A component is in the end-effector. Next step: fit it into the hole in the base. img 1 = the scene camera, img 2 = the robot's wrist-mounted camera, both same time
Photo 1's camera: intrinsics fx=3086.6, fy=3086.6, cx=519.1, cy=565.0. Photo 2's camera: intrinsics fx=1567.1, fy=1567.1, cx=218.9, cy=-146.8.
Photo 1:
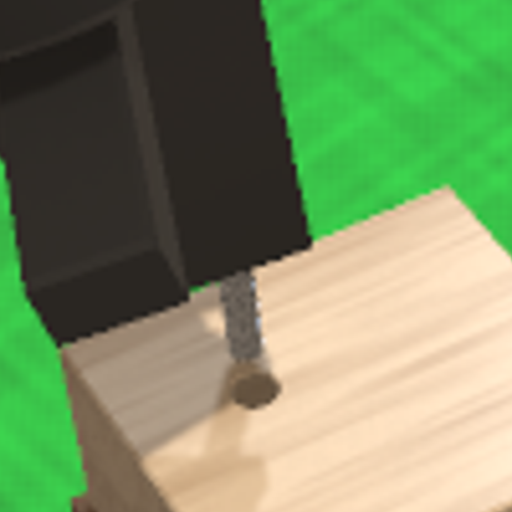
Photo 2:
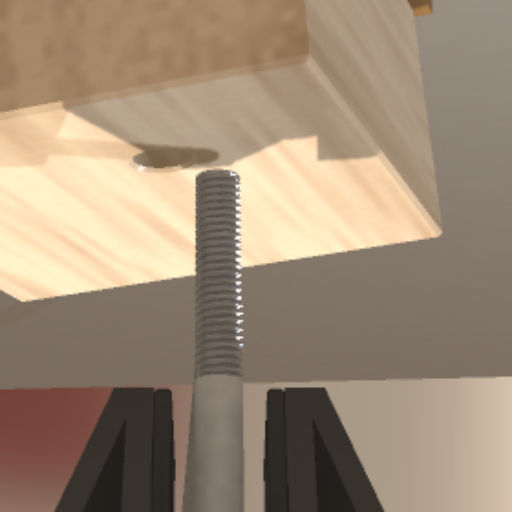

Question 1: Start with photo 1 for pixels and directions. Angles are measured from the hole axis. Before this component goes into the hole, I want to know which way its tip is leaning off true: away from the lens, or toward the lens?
Away from the lens
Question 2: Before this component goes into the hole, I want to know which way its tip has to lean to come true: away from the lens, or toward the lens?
Toward the lens
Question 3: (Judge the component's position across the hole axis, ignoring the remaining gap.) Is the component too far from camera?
Yes
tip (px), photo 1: [246, 348]
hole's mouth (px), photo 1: [254, 389]
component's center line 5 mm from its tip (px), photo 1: [240, 307]
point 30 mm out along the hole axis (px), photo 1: [213, 104]
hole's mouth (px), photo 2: [162, 161]
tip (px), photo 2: [217, 176]
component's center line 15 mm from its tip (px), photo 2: [218, 419]
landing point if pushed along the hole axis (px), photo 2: [216, 158]
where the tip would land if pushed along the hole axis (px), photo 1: [247, 359]
